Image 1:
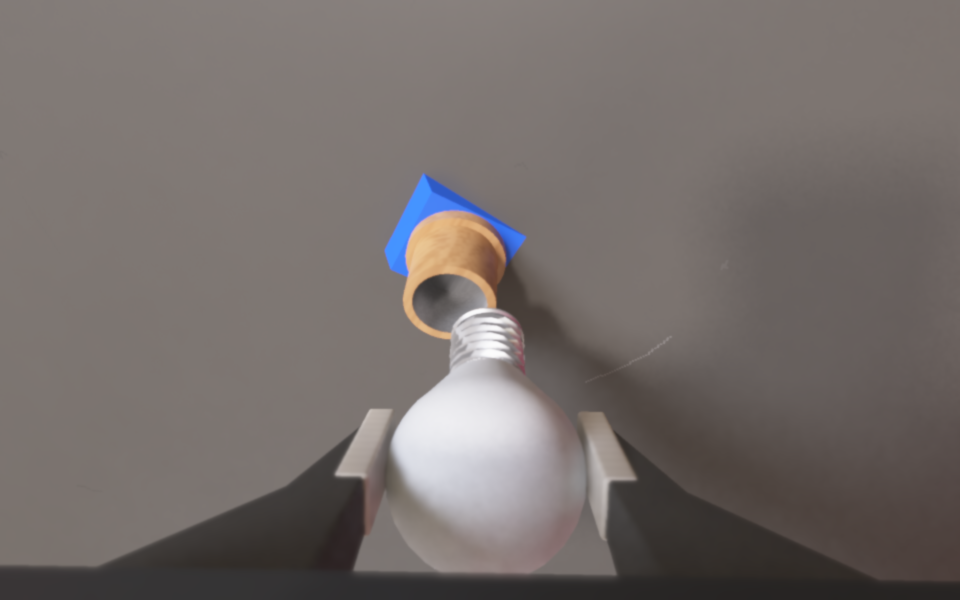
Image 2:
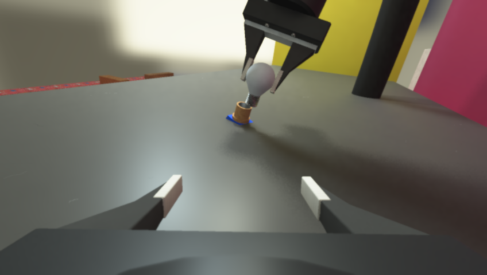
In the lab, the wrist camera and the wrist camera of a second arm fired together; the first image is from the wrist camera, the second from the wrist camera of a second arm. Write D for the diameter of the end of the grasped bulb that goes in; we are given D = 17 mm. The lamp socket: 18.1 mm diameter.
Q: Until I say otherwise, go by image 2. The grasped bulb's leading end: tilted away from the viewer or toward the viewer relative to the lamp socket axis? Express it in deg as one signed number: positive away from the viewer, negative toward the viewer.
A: 1
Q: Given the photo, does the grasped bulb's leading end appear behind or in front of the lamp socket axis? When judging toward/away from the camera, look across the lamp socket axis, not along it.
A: In front
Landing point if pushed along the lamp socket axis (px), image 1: (488, 315)
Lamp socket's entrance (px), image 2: (244, 105)
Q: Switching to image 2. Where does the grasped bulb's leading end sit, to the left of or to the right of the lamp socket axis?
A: Right
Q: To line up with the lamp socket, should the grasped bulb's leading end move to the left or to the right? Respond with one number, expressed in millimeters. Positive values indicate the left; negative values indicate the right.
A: 8.4
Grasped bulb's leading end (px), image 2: (251, 104)
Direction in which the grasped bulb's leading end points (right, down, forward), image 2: [-0.27, 0.78, 0.56]
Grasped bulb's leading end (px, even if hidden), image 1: (487, 333)
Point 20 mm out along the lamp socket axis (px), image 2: (248, 92)
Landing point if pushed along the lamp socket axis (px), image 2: (249, 108)
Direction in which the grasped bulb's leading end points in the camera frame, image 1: [0.02, -0.63, 0.78]
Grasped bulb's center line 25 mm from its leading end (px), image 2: (257, 87)
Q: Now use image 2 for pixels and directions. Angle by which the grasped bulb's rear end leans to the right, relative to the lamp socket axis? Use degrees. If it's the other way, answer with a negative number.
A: 2
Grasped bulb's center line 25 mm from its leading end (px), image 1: (486, 416)
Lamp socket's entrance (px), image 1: (449, 304)
